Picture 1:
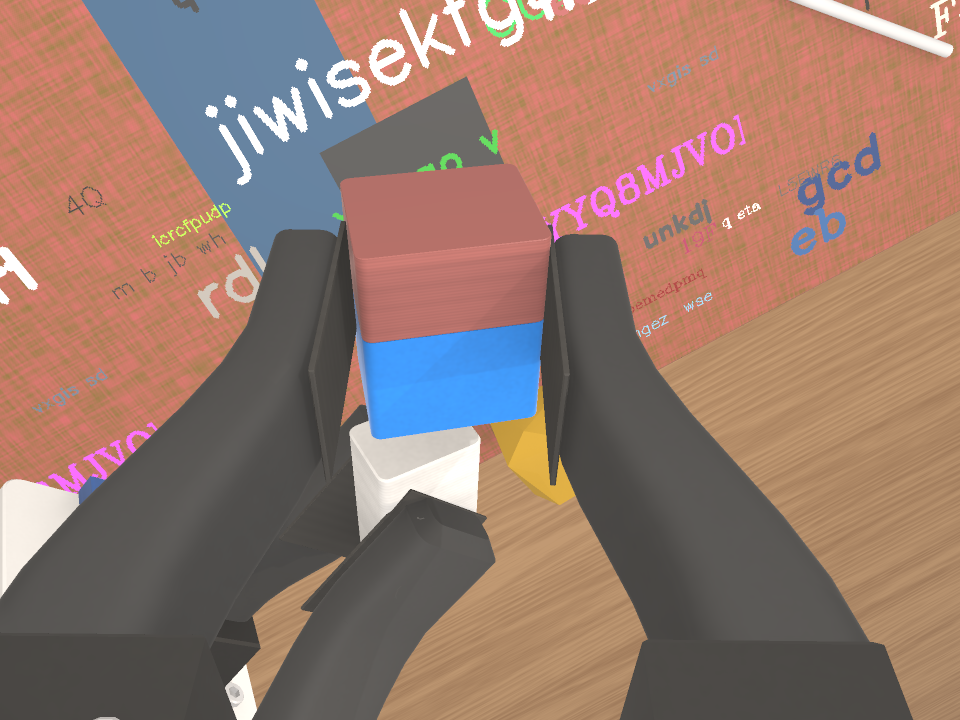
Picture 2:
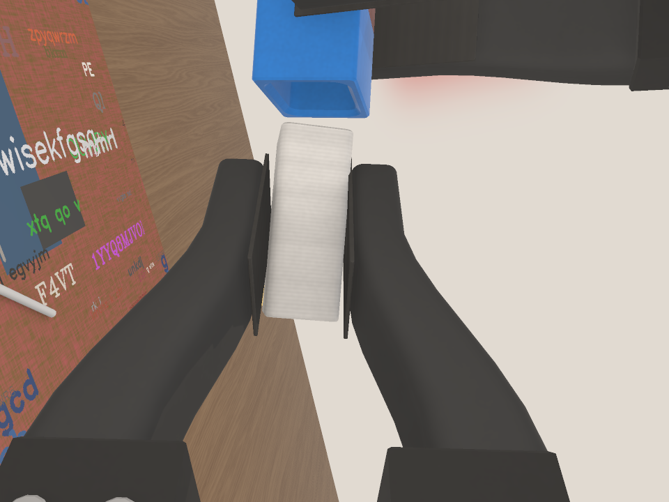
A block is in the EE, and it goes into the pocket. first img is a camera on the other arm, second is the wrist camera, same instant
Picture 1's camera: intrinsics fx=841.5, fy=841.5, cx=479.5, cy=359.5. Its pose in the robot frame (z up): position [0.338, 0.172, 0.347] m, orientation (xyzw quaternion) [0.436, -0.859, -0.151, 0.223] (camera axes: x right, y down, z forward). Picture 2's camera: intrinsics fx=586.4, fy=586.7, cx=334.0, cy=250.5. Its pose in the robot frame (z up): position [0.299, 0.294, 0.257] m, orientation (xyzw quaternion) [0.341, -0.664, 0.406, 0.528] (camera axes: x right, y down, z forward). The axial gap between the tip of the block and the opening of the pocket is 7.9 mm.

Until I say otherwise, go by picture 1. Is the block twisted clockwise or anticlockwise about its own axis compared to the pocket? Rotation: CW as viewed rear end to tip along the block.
clockwise

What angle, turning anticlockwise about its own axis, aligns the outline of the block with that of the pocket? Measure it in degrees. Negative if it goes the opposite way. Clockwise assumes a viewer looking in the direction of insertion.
18

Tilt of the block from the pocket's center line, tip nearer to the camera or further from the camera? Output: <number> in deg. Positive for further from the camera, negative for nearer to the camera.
-1

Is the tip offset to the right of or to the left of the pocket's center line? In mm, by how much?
4.3 mm left

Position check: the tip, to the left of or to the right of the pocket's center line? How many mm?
4.3 mm left

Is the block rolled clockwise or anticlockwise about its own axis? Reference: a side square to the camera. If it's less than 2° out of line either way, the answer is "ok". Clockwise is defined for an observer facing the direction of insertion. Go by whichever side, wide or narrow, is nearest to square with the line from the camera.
clockwise

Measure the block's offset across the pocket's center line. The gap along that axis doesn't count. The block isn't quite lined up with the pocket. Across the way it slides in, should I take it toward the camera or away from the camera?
away

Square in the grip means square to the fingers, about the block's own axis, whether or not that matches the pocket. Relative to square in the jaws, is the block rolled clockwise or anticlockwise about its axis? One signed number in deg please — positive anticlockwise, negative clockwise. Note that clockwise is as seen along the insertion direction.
-7

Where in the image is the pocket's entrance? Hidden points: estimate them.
(444, 385)

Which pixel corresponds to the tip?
(414, 434)

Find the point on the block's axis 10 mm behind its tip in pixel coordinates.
(416, 479)

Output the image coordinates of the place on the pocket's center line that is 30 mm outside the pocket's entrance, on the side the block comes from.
(446, 520)

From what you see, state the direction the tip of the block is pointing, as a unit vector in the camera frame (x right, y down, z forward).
[0.04, -0.74, -0.67]

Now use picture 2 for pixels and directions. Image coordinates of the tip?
(313, 137)

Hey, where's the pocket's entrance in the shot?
(315, 100)

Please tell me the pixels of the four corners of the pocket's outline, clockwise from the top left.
(266, 84), (343, 84), (357, 115), (291, 114)

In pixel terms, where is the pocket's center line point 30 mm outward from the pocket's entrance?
(305, 265)

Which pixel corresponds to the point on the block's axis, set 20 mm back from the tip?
(303, 252)

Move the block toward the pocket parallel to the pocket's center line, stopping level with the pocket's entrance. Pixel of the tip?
(315, 92)

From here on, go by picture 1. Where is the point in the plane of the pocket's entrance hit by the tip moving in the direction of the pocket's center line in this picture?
(413, 394)

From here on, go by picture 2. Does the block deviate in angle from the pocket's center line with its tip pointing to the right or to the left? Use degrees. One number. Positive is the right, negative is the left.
1

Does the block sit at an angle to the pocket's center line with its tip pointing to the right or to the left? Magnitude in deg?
1° right

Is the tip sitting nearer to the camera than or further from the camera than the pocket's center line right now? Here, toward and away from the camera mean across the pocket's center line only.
nearer

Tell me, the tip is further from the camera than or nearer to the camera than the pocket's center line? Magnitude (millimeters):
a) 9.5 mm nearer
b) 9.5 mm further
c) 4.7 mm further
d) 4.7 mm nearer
d
